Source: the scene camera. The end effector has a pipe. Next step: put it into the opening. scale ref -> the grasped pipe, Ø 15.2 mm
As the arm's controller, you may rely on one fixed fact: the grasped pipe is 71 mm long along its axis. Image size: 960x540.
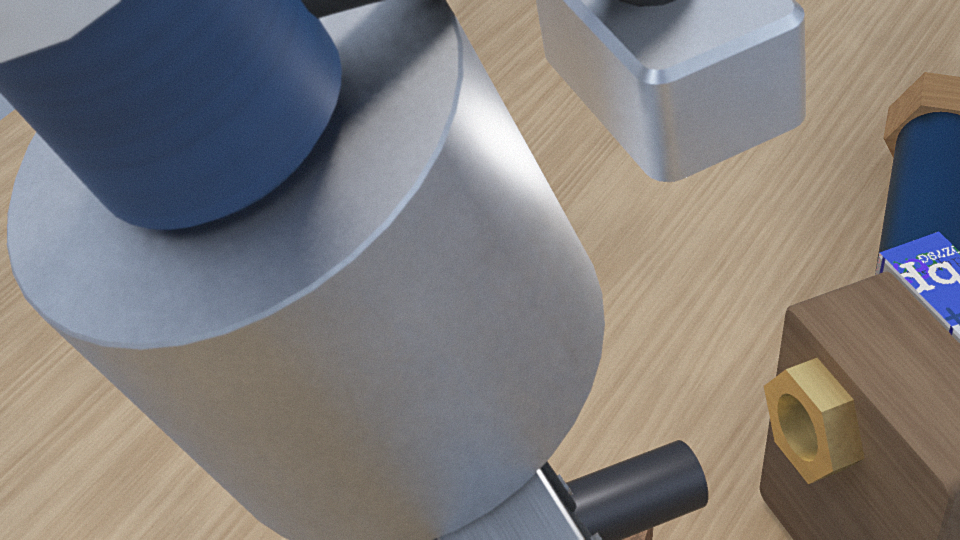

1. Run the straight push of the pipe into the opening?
No. Shift the pipe 0.0009 m up in the image and 0.0015 m closer to the camera. Then guide it straight in.
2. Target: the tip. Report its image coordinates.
(690, 473)
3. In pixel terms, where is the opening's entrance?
(797, 427)
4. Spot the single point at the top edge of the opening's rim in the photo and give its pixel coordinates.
(783, 394)
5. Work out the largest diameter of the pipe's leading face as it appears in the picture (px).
72 px
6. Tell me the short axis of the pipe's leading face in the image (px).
26 px
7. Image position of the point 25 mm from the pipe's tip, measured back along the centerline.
(585, 514)
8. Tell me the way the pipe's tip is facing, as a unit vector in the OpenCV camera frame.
[0.91, -0.30, 0.29]
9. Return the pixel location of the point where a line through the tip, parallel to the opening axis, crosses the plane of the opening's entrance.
(796, 432)
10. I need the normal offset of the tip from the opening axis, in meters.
0.0017 m
